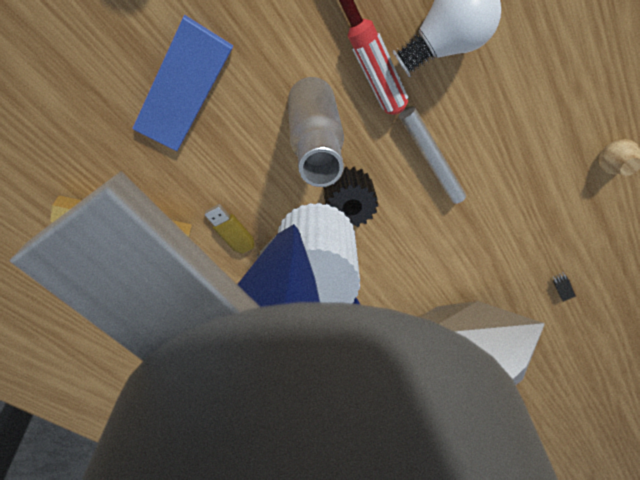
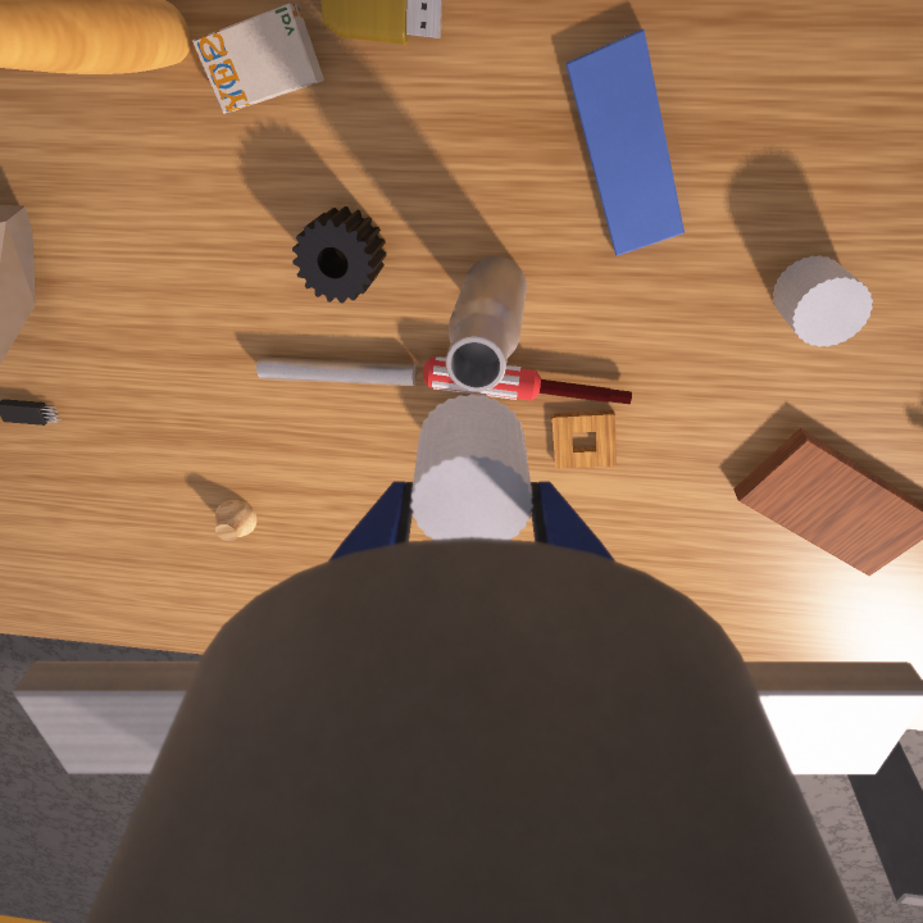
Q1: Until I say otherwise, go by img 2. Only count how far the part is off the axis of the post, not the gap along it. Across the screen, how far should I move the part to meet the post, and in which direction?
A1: 4 mm to the left
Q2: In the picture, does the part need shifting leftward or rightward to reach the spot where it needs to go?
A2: It needs shifting leftward.
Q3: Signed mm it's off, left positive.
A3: -4 mm
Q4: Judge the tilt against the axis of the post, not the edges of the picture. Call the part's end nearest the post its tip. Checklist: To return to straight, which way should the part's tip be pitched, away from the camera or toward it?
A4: The tip should be pitched 1.7° toward the camera.
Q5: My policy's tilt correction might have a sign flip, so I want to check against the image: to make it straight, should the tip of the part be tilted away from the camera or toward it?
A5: The tip should be tilted toward the camera.
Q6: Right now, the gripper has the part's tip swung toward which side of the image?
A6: Left
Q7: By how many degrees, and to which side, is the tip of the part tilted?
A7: 6.6° to the left
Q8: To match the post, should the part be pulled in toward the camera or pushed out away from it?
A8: Pushed out
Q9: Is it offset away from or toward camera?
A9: Toward
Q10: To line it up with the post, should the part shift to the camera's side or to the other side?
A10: the other side
